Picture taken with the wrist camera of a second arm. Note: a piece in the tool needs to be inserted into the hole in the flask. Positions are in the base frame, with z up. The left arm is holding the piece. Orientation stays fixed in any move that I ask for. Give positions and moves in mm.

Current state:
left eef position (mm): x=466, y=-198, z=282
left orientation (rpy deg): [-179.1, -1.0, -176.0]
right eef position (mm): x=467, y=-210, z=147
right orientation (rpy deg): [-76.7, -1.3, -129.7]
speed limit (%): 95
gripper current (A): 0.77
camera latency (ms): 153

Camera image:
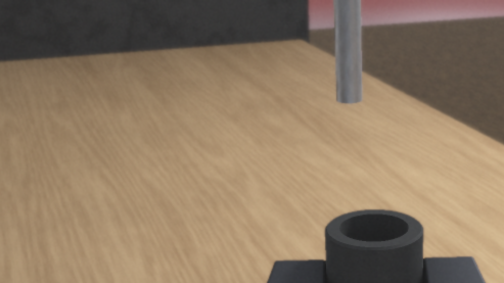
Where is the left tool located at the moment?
x=466, y=-198, z=282
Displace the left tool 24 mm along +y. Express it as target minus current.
x=0, y=24, z=0
